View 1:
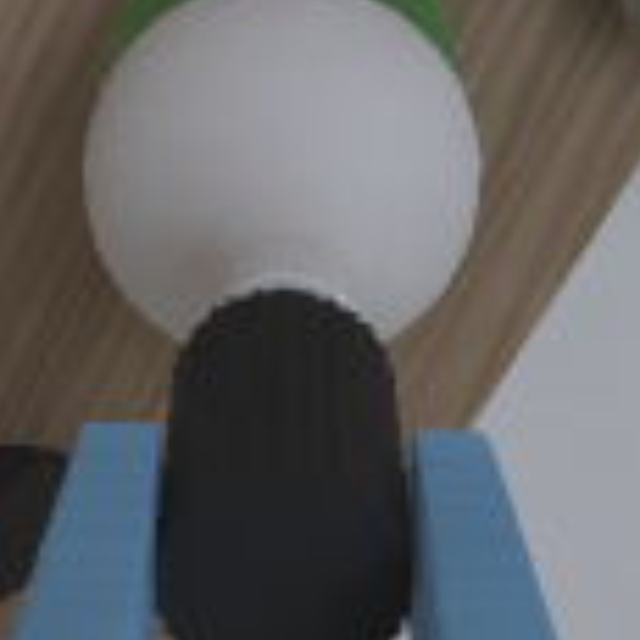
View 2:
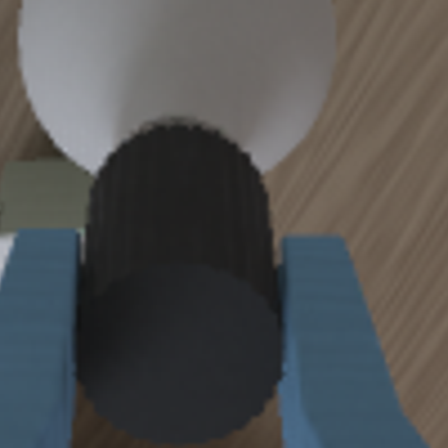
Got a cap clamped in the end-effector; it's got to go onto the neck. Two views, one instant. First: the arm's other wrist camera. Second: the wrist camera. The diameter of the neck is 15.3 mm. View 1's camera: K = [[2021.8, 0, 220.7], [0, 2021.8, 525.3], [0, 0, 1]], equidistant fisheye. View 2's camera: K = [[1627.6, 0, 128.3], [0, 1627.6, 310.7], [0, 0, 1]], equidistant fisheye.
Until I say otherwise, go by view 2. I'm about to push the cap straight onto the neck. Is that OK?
Yes. It's lined up and straight, so slide it straight on.
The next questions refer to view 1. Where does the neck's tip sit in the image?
(283, 352)
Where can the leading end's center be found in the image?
(283, 390)
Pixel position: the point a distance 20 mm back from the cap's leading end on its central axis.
(283, 504)
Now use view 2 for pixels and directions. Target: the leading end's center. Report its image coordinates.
(178, 207)
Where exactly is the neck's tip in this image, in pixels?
(178, 177)
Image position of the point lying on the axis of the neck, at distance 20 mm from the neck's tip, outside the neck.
(178, 258)
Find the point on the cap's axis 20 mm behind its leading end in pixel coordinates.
(179, 294)
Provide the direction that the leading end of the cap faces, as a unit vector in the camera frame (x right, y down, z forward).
[0.03, -0.48, 0.88]
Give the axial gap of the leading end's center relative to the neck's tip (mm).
8
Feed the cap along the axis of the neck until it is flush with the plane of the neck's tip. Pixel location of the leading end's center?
(178, 177)
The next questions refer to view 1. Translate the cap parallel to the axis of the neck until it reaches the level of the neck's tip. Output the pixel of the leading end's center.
(283, 352)
